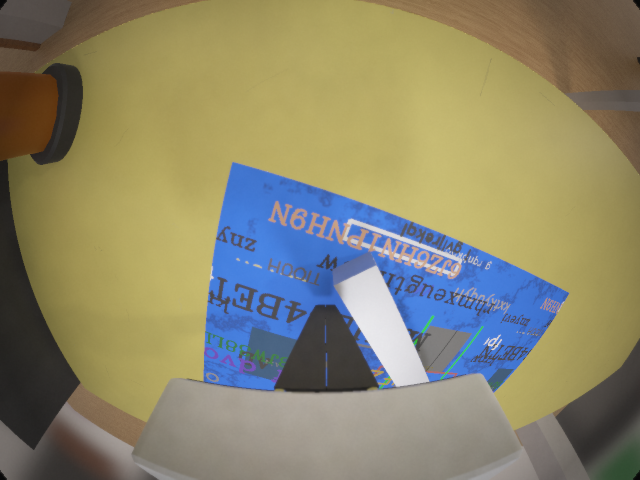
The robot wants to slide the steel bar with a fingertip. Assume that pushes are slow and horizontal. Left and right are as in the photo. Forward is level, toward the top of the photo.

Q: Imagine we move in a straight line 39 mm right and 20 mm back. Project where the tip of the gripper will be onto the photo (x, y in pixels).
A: (381, 328)

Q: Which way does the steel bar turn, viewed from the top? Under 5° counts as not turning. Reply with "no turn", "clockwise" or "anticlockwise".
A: clockwise

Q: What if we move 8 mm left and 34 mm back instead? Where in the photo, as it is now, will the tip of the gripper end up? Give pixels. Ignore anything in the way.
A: (313, 344)

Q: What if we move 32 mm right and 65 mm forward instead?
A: (384, 207)

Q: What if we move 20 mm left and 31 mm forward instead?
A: (292, 262)

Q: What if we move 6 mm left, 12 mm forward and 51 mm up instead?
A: (312, 351)
